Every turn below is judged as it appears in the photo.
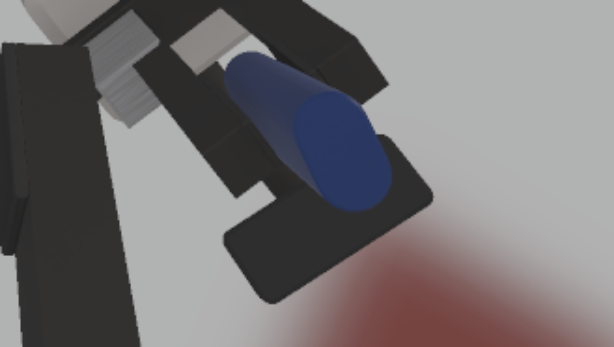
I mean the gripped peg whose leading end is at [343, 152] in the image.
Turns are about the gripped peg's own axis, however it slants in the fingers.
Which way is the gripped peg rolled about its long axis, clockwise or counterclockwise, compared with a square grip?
clockwise
